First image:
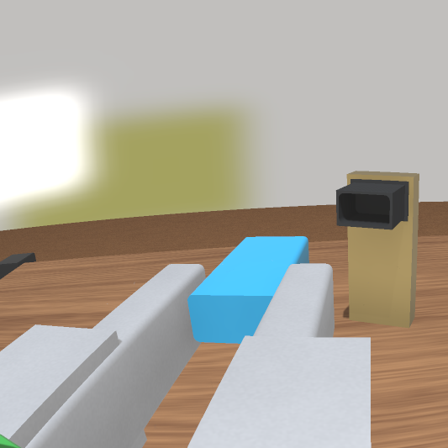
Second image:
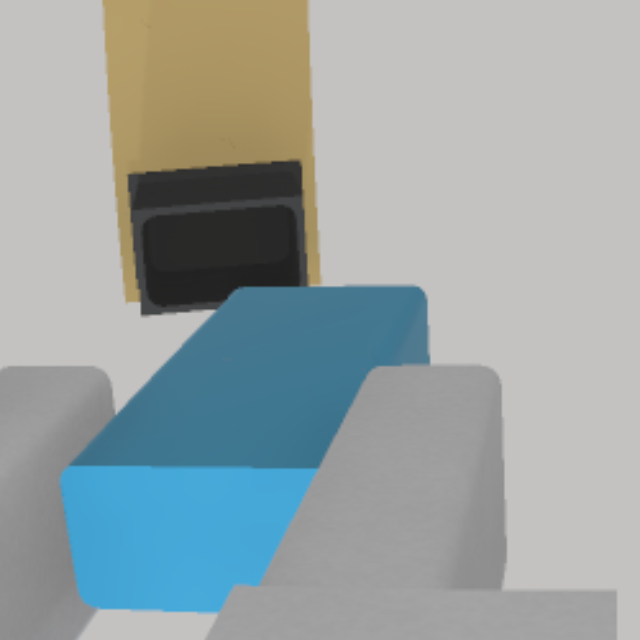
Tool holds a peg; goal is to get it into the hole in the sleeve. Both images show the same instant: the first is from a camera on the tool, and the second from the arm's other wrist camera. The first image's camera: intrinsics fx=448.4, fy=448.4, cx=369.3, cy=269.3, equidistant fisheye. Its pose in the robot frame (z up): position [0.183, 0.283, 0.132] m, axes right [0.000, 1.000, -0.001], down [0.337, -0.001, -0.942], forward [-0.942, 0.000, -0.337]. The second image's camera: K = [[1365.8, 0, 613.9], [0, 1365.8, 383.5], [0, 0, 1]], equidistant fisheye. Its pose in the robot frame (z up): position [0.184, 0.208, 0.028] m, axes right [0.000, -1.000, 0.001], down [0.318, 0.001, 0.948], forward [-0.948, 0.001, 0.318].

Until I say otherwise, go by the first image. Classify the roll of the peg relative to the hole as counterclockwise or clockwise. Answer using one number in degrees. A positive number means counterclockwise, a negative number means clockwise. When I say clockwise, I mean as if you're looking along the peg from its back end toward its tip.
0

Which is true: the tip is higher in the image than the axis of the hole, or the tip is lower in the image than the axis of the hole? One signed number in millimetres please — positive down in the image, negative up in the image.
4

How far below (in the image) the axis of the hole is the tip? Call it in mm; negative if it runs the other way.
4

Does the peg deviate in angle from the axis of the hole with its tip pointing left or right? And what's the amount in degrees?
17 degrees left

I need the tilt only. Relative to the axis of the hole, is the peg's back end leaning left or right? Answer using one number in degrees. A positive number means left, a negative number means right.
-17
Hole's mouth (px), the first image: [363, 209]
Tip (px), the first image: [276, 254]
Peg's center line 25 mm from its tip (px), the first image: [262, 275]
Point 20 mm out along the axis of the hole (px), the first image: [351, 217]
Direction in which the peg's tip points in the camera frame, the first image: [0.00, -0.33, 0.94]
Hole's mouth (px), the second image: [221, 256]
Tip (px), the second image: [330, 340]
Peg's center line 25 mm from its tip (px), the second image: [288, 404]
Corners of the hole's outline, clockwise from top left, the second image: [139, 217], [296, 203], [301, 294], [148, 308]
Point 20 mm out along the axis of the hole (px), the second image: [224, 281]
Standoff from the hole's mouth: 73 mm
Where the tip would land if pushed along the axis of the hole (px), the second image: [290, 230]
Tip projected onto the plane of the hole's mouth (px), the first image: [341, 215]

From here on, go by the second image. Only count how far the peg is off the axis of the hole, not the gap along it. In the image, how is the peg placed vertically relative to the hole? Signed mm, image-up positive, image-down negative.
+4 mm

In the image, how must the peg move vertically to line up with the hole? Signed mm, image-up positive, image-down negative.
-4 mm

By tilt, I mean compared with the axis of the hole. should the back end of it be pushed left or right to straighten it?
right

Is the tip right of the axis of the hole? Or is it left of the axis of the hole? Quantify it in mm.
13 mm right

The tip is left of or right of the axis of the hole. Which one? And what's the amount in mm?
13 mm right
